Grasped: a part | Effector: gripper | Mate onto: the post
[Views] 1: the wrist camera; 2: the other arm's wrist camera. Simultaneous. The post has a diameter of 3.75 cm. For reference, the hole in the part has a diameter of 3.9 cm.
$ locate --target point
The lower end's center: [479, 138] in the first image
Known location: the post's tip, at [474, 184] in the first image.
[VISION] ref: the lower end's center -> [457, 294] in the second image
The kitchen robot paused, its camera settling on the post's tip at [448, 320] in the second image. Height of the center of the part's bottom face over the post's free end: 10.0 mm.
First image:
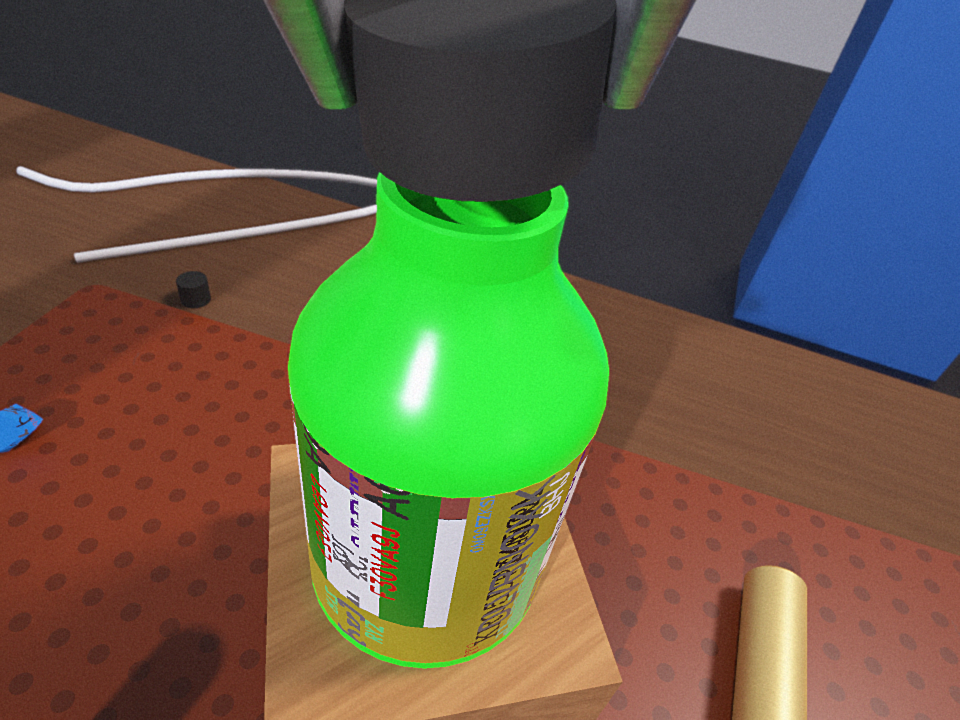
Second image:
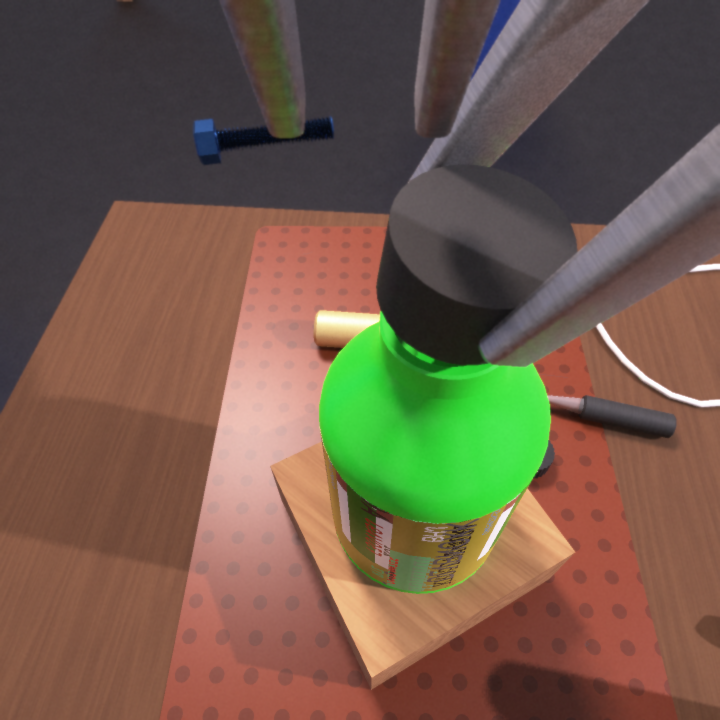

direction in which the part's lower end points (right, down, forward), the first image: [0.00, 0.68, 0.73]
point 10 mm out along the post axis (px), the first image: [480, 135]
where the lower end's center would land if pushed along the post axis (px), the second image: [452, 319]

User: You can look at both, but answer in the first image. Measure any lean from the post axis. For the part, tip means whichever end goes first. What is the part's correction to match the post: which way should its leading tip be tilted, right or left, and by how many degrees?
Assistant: Left, 7 degrees
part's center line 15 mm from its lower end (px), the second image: [473, 255]
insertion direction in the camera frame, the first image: [-0.12, 0.73, 0.67]

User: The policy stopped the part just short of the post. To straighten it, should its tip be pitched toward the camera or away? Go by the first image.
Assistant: Its tip should be pitched toward the camera.

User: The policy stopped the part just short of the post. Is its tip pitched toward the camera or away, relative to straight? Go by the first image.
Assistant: Its tip is pitched away from the camera.
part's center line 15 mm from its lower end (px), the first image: [479, 53]

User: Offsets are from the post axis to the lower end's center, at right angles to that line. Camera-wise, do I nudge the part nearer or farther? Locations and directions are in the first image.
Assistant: farther

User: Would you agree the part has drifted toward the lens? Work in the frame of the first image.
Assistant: Yes
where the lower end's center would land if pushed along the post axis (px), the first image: [473, 187]

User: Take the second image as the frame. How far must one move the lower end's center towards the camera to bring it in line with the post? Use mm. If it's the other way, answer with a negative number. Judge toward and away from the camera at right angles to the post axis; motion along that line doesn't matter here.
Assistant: 0
